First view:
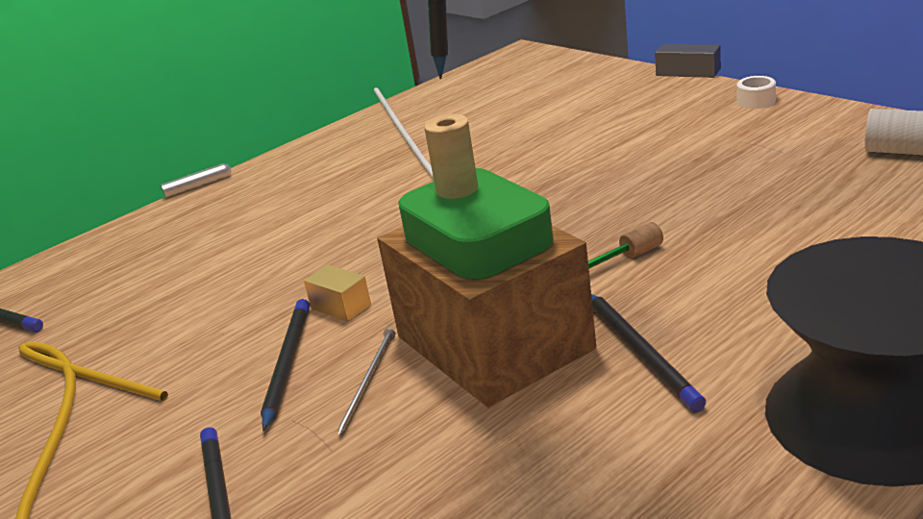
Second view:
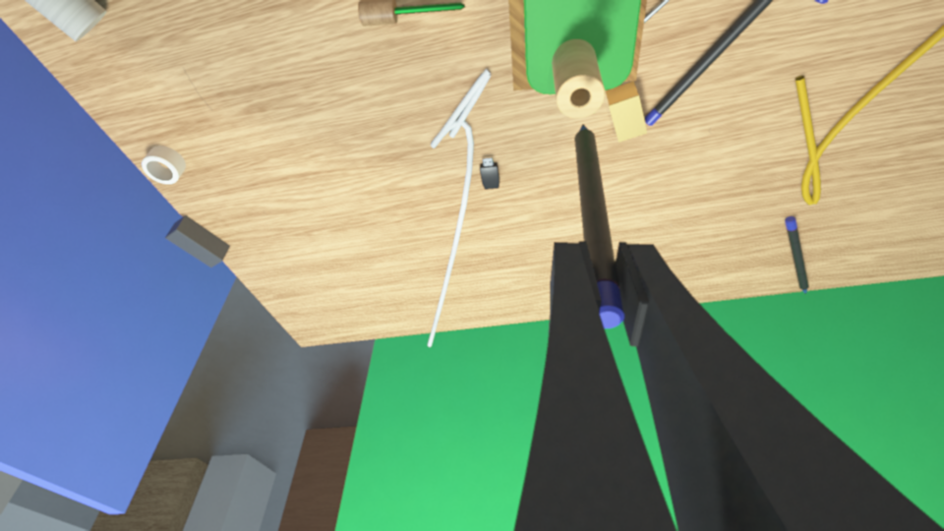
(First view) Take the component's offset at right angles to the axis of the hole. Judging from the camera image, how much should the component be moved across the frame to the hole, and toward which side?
0.9 mm toward the left

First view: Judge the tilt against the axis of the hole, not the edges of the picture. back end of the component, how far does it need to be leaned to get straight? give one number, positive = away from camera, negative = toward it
+5°

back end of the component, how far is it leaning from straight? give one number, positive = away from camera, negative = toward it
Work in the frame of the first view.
-5°

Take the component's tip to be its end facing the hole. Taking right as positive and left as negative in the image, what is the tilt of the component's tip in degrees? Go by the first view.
-6°
